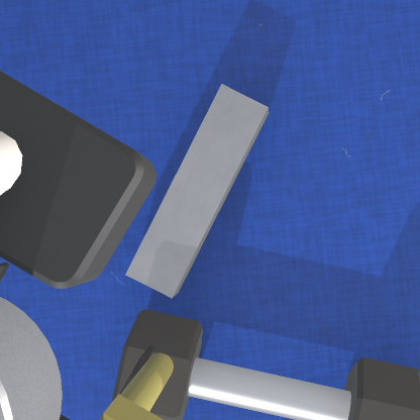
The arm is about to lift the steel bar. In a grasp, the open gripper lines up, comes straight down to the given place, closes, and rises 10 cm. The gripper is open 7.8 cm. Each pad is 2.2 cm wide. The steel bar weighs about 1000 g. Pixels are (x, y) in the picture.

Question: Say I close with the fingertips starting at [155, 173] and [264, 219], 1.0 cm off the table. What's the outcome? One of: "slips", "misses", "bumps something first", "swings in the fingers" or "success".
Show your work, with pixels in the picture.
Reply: Way in: clear.
The fingers overlap it by 2.0 cm from their tips.
Width at the pads: 3.3 cm
Once gripped, the pads press on it head-on.
Weight: about 1000 g
Center of mass: [199, 191], 0.1 cm horizontally from the middle of where it's gripped
The pads can hold that.
Answer: success
